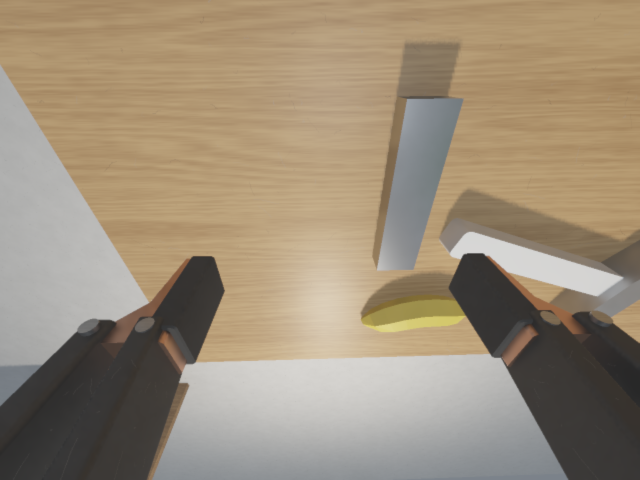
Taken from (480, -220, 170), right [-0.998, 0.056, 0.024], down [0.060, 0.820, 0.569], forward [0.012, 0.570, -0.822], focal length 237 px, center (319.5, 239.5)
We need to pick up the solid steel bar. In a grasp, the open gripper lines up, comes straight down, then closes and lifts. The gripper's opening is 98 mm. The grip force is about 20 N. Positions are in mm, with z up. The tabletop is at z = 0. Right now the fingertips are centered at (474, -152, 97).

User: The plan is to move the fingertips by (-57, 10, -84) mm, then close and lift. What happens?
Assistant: It's held firmly, and lifts cleanly.
